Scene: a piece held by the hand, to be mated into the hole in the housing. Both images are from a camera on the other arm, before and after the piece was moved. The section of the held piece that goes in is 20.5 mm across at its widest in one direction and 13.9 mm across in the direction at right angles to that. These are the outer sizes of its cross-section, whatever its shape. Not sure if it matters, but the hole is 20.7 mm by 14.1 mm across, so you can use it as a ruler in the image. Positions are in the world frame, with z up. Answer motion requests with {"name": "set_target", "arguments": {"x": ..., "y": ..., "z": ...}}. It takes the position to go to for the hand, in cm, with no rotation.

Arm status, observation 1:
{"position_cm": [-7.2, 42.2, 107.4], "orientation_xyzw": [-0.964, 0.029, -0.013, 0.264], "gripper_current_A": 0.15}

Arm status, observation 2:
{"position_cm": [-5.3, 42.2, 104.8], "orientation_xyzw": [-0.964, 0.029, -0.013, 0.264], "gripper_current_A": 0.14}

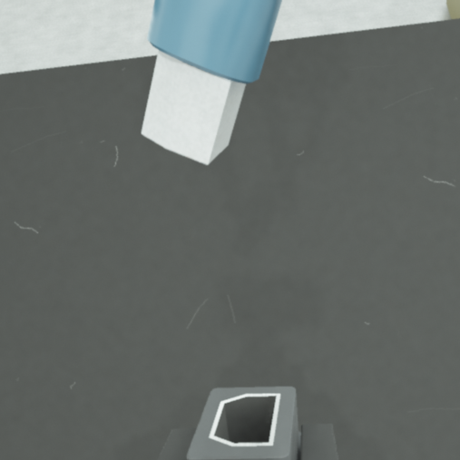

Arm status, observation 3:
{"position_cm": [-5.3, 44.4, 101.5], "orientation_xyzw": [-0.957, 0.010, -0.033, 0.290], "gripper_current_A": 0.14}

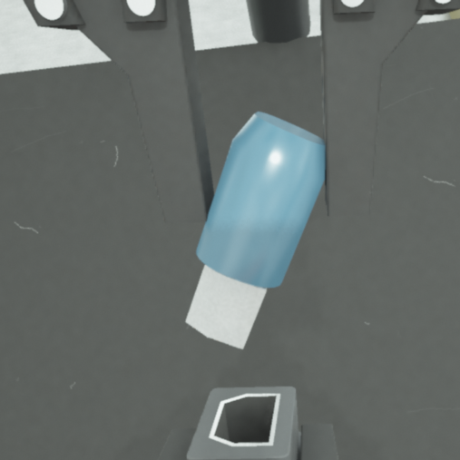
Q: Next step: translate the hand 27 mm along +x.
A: {"name": "set_target", "arguments": {"x": -2.6, "y": 44.4, "z": 101.5}}
